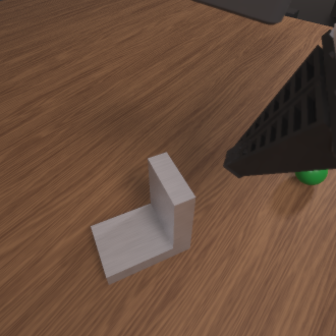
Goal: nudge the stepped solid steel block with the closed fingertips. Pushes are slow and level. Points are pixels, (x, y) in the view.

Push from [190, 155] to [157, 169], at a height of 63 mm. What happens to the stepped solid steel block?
It slides, and turns counterclockwise by about 20° (seen from above).
